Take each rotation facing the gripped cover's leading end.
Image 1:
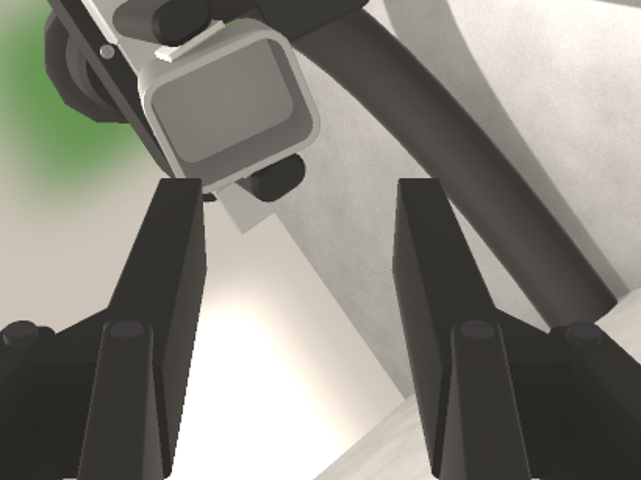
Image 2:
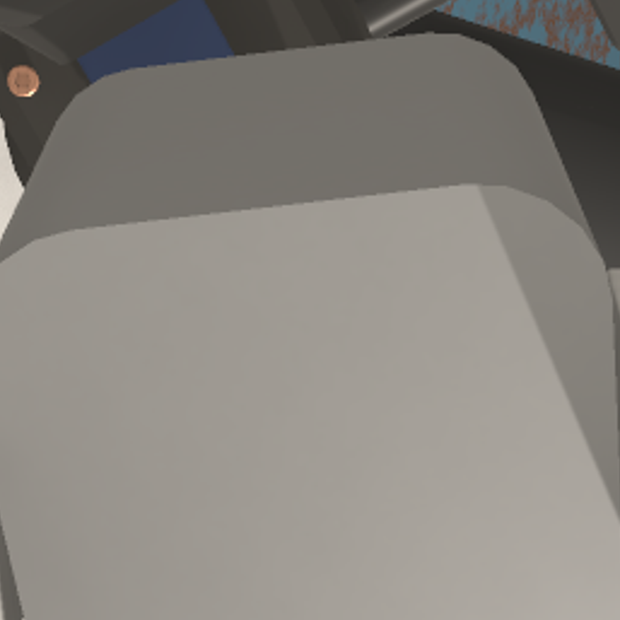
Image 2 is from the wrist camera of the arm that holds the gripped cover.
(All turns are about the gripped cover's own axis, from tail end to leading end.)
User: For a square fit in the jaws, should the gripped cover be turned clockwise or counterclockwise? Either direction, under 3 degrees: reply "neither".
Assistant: counterclockwise

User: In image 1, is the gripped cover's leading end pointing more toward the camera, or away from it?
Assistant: toward
